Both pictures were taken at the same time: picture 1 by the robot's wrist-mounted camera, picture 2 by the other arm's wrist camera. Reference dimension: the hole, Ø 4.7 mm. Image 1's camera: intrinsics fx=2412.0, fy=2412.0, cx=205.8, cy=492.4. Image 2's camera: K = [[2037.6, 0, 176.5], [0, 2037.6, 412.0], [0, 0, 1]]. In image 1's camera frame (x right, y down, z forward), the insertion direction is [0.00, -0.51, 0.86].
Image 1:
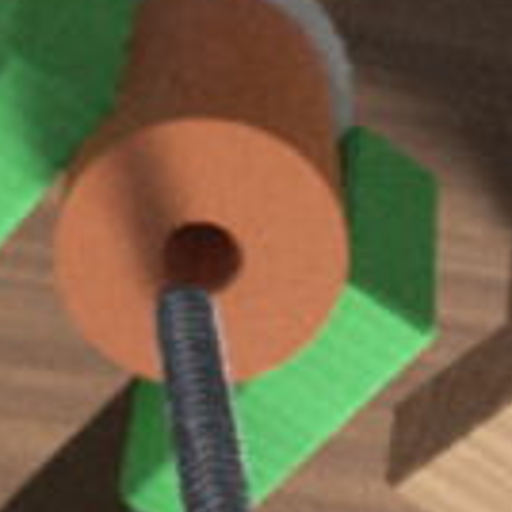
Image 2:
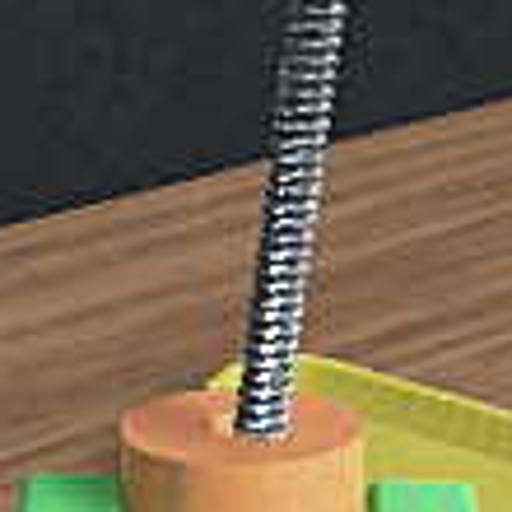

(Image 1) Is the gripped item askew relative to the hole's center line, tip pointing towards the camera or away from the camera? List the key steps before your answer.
If it were straight, the gripped item would be seen about 26° from end-on
It's seen about 32° from end-on
Its tail end leans 32 - 26 = 6° away from the camera, so its tip points towards the camera
Final answer: towards

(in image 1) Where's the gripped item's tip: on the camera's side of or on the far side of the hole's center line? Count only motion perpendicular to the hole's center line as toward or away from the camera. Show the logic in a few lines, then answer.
Image 1: tip at [183, 309], hole at [200, 257]
Image 2: tip at [258, 433], hole at [242, 424]
Let g be the gap along the axis, d the offset away from image 1's camera, and s the offset to the right in image 1
s ≈ -1.0 mm
In image 1 it looks 3.2 mm out along the axis: 0.42 g + 0.91 d + 0.01 s = 3.2
In image 2 it looks -0.7 mm out along the axis: 0.95 g - 0.26 d + 0.19 s = -0.7
Solving: g = 0.4 mm, d = 3.4 mm
Final answer: far side
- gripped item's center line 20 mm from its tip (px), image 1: [216, 503]
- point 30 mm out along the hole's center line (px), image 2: [235, 7]
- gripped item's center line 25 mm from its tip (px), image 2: [306, 86]
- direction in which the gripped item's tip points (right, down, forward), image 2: [-0.12, 0.94, 0.33]
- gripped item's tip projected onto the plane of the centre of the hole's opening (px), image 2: [258, 438]
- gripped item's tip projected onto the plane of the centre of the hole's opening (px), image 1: [183, 306]
